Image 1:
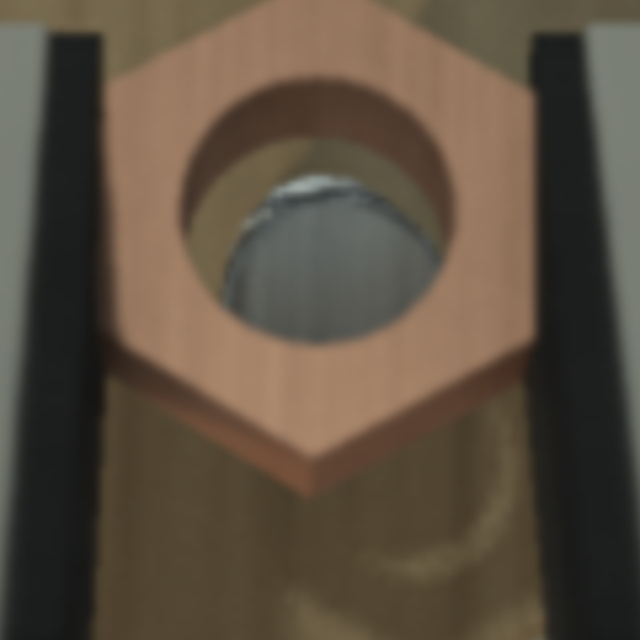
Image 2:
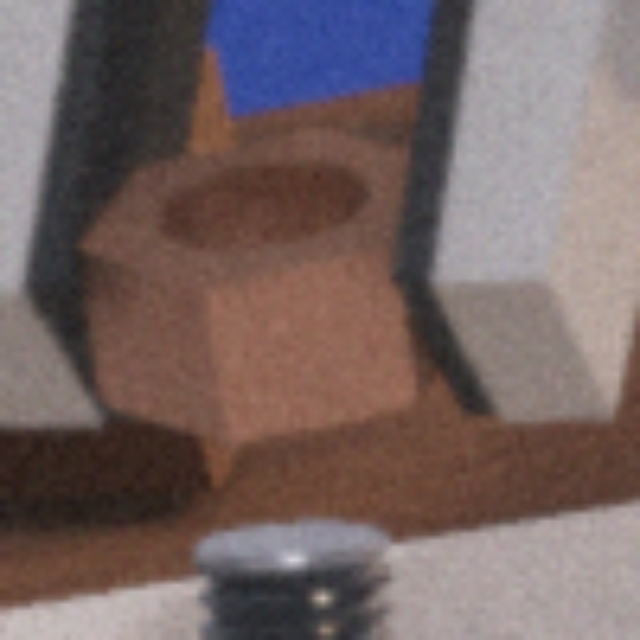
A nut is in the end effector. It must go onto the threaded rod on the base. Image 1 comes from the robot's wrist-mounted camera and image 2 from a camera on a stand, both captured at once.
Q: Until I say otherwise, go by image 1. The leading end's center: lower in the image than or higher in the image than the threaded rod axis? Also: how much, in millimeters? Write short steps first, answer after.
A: Leading end at [315, 264], threaded rod at [338, 314]
Gap along the axis ≈ 9.1 mm
Pushed straight on, it lands at [312, 253]
Its miss has a component of 60.6 px toward the top of the picture
Scale that way ≈ 24.14 px/mm
Offset = 60.6 / 24.14 = 2.5 mm
=> Higher, 2.5 mm

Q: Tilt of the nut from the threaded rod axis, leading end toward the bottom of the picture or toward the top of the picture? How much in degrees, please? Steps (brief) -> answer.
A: Leading end at [315, 264]
10 mm back along its center line: [318, 198]
If it were straight, that would be at [318, 277]
The difference has a component of 78.6 px toward the top of the picture
At about 27.47 px/mm, that's 78.6 / 27.47 = 2.9 mm
Its tail end leans asin(2.9 / 10) = 17° that way, so its leading end points toward the bottom of the picture
=> Down, 17 deg

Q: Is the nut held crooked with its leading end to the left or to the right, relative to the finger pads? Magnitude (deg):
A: 0 deg

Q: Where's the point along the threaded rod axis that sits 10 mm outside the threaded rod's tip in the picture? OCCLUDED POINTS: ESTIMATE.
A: [343, 330]

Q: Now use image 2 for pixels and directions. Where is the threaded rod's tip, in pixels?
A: [291, 539]

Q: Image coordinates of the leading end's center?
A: [287, 365]

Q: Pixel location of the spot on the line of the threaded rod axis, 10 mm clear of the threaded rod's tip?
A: [280, 339]

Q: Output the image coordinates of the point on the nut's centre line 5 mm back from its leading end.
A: [273, 272]

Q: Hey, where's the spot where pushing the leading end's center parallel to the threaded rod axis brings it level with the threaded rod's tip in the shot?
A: [297, 549]
